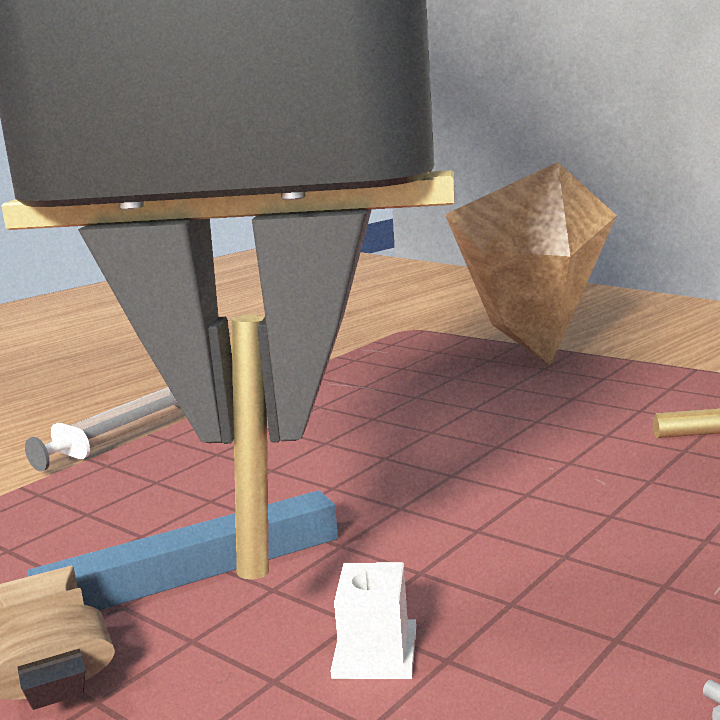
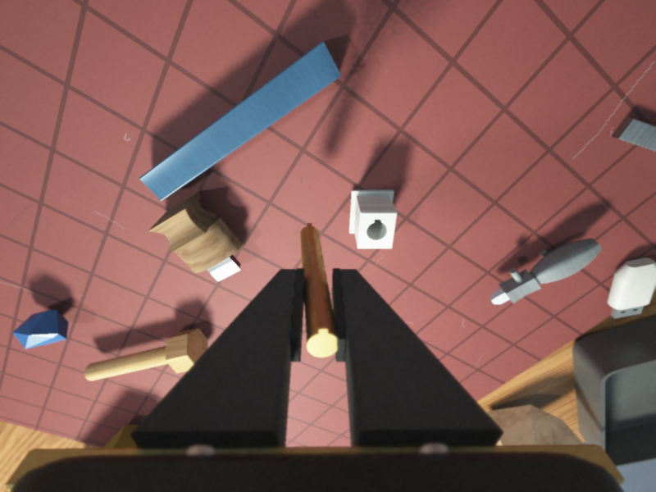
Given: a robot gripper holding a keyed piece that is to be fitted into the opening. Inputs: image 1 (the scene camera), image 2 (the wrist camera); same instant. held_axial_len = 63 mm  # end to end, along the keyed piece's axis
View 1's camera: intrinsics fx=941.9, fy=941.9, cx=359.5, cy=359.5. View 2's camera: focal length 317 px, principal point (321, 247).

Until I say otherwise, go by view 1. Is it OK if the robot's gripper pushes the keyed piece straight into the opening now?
Not yet. Tilt the keyed piece's tail end 5 degrees left and 3 degrees towards the camera, pivoting on its tip. Shift the keyed piece 2.8 cm right and 0.6 cm towards the camera. Then guide it straight in.
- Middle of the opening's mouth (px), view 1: (370, 580)
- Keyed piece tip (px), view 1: (252, 571)
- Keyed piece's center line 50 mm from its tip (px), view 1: (249, 374)
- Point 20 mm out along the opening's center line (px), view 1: (364, 505)
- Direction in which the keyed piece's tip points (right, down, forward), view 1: [-0.01, 0.97, 0.24]
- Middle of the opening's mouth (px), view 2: (376, 231)
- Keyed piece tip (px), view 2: (309, 234)
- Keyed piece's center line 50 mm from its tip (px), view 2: (318, 310)
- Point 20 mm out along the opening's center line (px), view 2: (385, 257)
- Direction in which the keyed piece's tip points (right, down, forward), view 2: [-0.09, -0.47, 0.88]
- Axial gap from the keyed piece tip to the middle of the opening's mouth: 0.3 cm
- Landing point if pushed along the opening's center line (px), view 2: (309, 231)
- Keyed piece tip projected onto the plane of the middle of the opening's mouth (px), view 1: (253, 581)
